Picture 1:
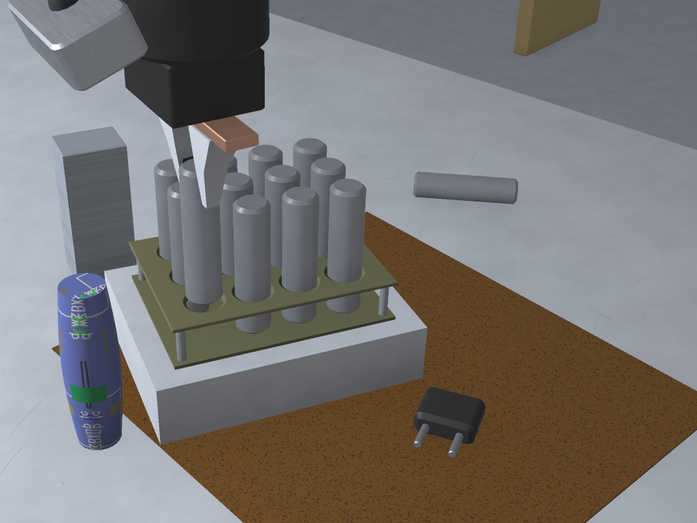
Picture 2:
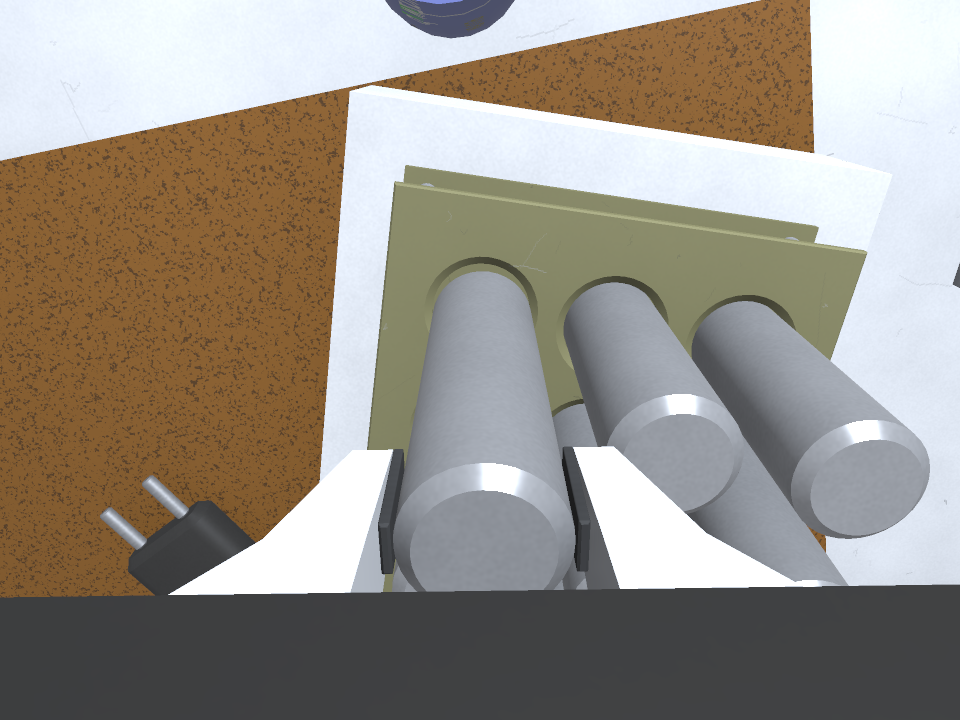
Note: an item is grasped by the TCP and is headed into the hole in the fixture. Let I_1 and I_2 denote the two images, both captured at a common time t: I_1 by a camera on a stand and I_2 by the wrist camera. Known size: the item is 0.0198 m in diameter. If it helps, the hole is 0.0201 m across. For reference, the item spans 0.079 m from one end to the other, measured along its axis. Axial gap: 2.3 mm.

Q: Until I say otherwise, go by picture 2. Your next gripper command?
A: It's lined up and straight, so push it straight in.
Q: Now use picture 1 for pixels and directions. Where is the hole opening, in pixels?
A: [204, 300]
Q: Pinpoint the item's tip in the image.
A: [204, 296]
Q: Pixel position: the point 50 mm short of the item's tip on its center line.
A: [200, 215]
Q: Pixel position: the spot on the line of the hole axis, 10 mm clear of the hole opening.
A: [204, 285]
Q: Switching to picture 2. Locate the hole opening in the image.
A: [481, 312]
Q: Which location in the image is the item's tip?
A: [481, 315]
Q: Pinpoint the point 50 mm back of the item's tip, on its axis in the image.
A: [483, 428]
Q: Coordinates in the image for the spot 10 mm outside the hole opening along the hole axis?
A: [481, 328]
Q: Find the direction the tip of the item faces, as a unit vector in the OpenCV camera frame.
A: [0.00, -0.37, 0.93]
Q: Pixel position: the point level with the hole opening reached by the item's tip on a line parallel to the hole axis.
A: [481, 312]
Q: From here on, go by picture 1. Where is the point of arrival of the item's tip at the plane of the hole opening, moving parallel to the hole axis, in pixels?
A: [204, 300]
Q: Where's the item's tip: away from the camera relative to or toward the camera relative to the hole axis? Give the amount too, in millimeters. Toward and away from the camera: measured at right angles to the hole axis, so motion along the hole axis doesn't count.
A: Away, 0.1 mm
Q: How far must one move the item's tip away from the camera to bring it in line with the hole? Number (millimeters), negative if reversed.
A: -0.1
